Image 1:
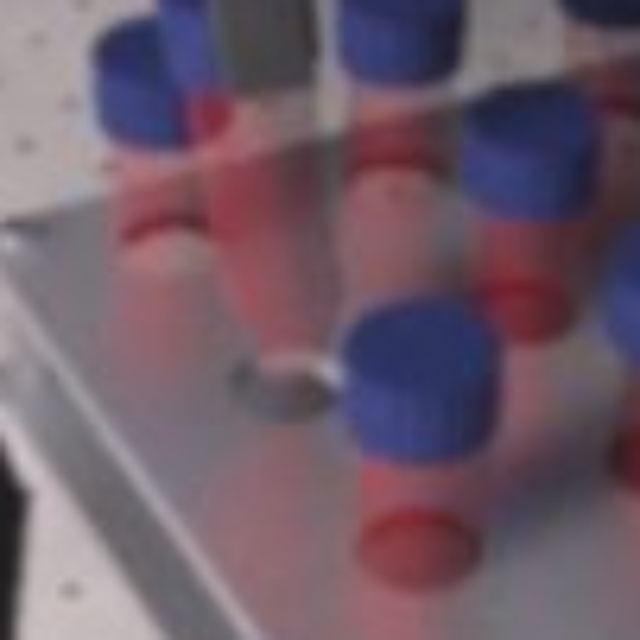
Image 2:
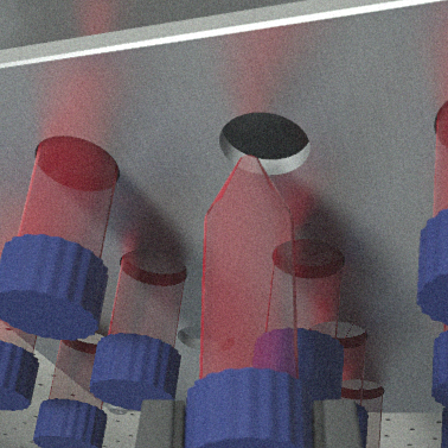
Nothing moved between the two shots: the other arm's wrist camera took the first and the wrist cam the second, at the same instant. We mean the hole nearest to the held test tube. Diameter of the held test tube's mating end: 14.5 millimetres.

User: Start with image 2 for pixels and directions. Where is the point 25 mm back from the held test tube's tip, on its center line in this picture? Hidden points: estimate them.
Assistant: (248, 286)
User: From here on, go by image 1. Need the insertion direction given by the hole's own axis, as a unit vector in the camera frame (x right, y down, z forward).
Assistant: [-0.06, 0.75, 0.66]
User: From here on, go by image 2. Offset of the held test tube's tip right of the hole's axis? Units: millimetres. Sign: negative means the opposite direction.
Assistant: -2
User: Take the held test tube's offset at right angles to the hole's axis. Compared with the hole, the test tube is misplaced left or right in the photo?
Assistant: Left
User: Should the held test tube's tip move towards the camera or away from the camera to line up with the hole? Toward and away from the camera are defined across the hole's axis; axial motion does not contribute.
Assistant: towards
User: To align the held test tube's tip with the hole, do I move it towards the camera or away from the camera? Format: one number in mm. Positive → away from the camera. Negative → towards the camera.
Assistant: -2
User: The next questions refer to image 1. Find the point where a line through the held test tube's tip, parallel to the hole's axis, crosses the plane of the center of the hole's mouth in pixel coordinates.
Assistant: (300, 396)
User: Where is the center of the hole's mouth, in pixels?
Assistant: (286, 386)
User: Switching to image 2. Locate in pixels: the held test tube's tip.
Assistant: (248, 162)
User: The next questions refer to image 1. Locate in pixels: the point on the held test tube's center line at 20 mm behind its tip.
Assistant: (277, 243)
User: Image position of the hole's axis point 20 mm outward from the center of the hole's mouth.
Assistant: (284, 258)
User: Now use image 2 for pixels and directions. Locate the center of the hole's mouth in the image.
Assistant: (264, 145)
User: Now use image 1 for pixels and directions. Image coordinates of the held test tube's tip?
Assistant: (300, 380)
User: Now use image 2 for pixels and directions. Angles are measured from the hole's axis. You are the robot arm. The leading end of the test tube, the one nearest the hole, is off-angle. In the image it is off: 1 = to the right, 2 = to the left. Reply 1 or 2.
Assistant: 2
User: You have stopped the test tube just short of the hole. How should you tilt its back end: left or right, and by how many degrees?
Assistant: Left, 6°
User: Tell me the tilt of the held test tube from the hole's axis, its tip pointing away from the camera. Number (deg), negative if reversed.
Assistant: 7
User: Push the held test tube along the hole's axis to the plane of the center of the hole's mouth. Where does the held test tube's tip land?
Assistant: (250, 149)
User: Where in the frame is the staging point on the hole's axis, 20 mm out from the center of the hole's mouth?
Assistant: (251, 249)
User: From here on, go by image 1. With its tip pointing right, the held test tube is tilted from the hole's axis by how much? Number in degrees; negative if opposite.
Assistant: 7
